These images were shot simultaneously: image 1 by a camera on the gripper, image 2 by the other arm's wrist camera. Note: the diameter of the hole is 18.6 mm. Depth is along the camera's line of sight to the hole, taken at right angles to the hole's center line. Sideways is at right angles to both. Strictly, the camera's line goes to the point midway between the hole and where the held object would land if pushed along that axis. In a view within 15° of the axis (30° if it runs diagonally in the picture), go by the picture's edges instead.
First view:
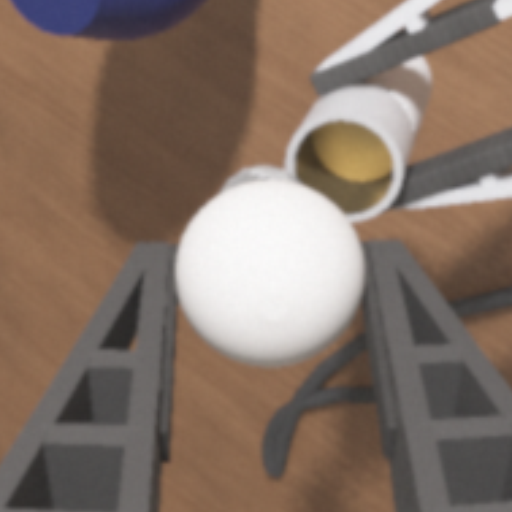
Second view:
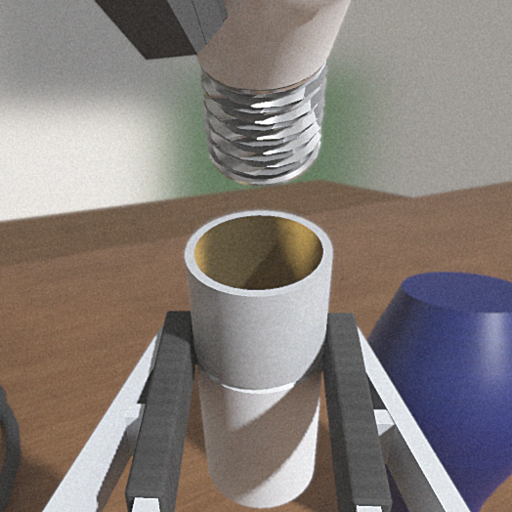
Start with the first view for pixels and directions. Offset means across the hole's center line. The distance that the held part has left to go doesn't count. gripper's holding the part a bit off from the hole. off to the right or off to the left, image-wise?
to the left
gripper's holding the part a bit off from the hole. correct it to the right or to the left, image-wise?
to the right
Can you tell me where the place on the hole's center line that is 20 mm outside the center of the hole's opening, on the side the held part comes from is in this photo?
(322, 211)
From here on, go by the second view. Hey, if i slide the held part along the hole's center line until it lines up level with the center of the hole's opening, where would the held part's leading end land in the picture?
(263, 199)
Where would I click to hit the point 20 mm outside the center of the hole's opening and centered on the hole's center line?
(256, 113)
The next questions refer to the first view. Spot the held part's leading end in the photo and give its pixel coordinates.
(264, 209)
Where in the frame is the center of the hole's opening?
(343, 168)
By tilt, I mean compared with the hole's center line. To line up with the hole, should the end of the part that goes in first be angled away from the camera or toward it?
toward
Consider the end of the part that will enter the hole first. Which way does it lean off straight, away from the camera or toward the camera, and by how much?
Away from the camera, 14°
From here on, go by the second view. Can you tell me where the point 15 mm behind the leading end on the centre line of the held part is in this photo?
(262, 58)
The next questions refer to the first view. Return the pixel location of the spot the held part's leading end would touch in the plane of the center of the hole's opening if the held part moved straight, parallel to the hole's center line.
(275, 191)
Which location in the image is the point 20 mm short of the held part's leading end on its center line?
(267, 243)
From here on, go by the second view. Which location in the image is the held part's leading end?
(263, 147)
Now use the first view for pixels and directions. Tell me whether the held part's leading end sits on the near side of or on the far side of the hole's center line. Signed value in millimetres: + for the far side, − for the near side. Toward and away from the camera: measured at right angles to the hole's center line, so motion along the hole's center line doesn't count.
+11
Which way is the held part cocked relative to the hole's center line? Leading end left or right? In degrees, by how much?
Left, 10°
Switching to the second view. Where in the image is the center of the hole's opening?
(258, 250)
